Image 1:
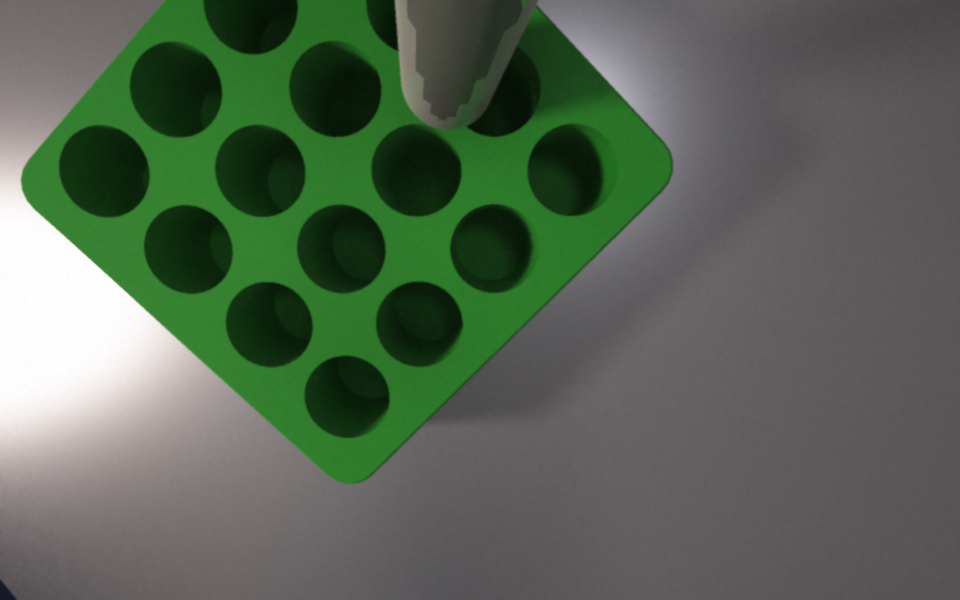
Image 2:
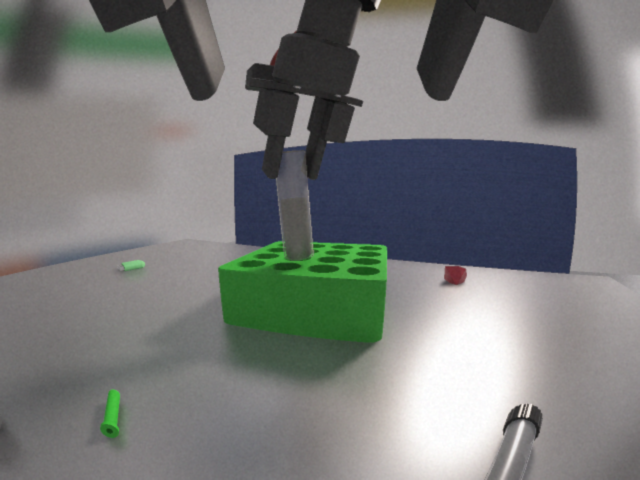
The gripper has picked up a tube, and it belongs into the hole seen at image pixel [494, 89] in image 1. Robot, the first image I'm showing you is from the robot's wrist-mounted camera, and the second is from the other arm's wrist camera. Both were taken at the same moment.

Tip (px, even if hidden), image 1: (447, 83)
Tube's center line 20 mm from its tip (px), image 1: (452, 58)
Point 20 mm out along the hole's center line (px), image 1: (496, 69)
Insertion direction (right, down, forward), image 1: [0.00, -0.14, 0.99]
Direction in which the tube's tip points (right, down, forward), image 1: [-0.12, -0.08, 0.99]
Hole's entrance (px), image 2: (285, 266)
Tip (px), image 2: (299, 256)
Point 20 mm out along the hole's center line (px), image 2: (284, 243)
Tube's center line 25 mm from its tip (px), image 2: (296, 229)
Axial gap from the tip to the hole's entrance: 7.1 mm
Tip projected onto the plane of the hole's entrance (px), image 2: (299, 264)
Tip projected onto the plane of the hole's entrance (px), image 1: (448, 90)

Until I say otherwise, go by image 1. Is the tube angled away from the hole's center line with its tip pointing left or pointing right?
Left

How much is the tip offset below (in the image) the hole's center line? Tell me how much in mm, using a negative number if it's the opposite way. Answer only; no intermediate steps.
0.3

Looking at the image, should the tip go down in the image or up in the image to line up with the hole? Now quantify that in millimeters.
Up, 0.3 mm

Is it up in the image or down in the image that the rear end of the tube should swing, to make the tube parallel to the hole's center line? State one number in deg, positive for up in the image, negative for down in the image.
-3

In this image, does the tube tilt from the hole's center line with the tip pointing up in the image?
No

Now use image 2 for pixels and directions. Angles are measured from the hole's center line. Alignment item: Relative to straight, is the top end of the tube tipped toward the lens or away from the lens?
The top end is tipped 6° toward the lens.
